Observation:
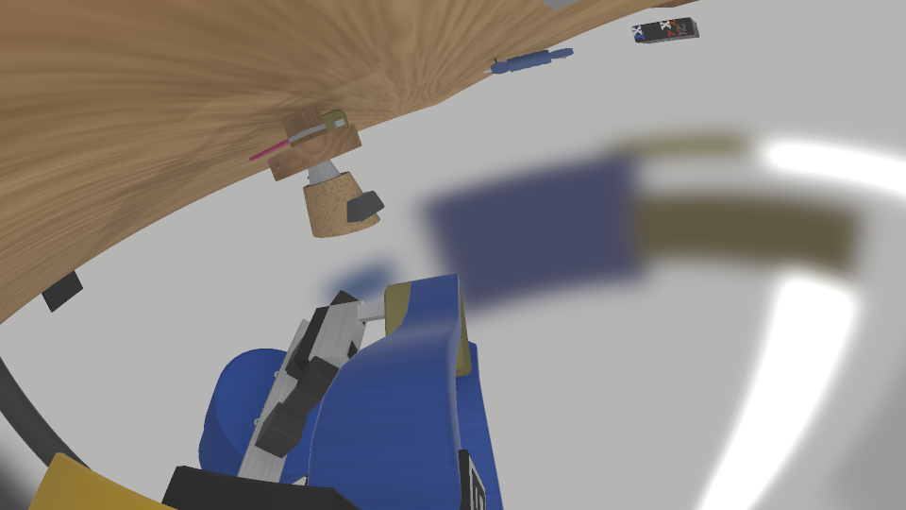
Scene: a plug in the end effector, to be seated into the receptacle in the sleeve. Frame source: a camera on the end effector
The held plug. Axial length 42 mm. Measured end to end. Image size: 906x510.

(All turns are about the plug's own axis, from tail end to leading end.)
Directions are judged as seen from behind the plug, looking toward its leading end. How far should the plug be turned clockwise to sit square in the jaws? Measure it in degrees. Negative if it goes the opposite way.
29
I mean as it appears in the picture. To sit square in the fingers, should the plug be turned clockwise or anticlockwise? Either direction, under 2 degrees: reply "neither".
clockwise
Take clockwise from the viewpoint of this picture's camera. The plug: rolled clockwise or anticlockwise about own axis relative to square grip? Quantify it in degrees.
anticlockwise, 29 degrees
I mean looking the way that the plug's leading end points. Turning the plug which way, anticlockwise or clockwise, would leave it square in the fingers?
clockwise
